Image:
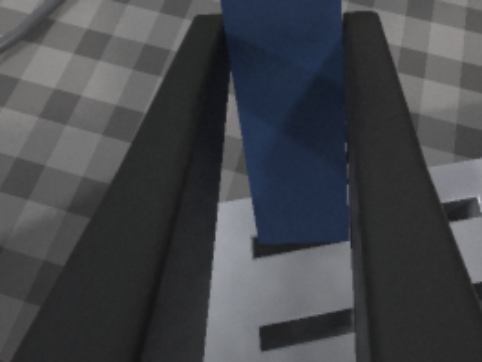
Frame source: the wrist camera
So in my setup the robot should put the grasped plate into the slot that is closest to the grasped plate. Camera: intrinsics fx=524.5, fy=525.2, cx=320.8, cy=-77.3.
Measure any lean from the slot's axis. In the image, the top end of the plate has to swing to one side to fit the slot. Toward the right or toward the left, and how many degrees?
Toward the right, 5°
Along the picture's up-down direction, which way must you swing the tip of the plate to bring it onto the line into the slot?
Upward
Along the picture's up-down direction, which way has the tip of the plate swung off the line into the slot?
Downward
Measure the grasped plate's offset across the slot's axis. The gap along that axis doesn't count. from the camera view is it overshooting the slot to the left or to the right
to the right
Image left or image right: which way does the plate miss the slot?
Image right
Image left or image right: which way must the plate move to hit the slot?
Image left
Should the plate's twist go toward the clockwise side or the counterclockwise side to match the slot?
counterclockwise
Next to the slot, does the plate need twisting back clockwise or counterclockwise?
counterclockwise
